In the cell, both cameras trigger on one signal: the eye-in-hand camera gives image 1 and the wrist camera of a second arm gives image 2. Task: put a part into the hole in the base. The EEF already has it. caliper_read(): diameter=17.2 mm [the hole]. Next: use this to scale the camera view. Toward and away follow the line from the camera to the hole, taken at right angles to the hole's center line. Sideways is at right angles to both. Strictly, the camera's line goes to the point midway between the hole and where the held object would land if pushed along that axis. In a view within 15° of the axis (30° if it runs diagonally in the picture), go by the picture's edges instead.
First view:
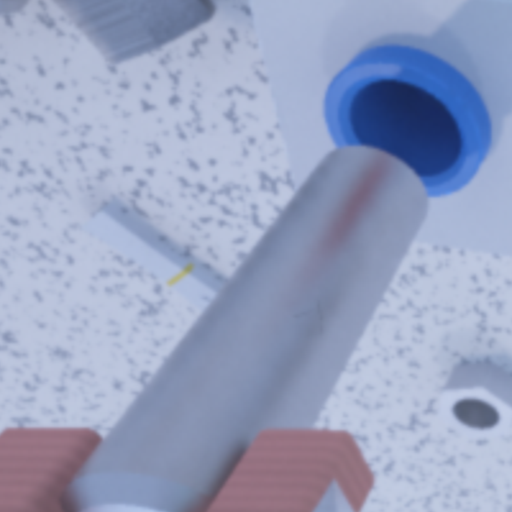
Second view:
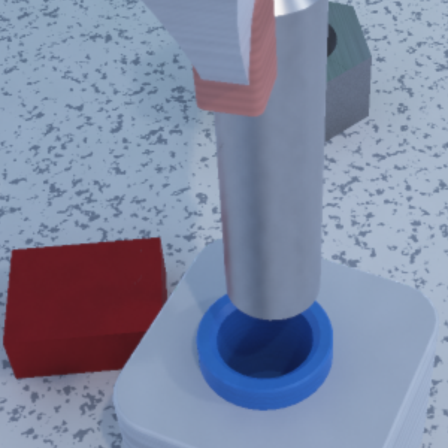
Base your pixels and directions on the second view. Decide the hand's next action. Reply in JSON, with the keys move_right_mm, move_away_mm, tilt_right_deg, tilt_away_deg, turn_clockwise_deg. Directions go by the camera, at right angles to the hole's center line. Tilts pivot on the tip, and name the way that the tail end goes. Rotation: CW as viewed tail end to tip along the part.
{"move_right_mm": -1.9, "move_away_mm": 0.5, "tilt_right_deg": -1, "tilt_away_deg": -2, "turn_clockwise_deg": 0}
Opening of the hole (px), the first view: x=403, y=134
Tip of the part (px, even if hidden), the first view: x=377, y=185
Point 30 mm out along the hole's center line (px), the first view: x=319, y=245
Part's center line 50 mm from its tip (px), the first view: x=208, y=445
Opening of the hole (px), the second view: x=264, y=334
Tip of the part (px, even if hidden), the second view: x=273, y=291
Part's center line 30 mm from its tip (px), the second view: x=270, y=156
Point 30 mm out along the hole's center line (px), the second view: x=258, y=217
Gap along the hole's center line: 12 mm
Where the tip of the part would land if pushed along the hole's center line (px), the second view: x=275, y=335
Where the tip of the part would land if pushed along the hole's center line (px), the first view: x=407, y=144
